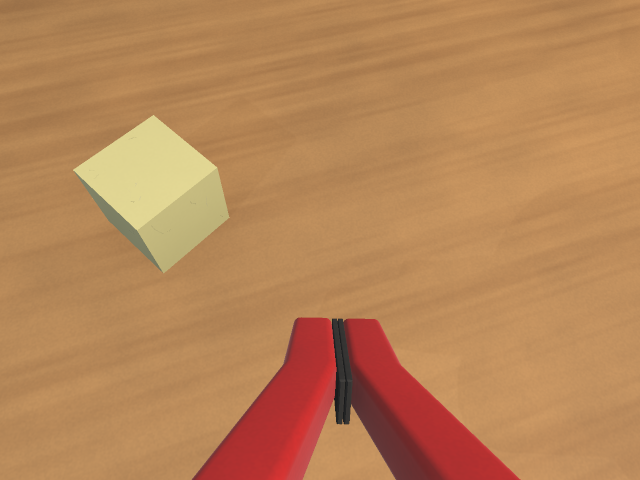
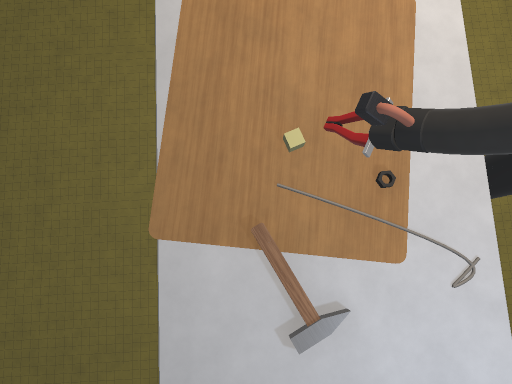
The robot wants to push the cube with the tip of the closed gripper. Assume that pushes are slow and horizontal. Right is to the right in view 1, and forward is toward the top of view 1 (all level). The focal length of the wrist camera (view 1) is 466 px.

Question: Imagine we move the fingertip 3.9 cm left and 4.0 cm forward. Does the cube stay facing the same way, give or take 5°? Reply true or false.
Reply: false
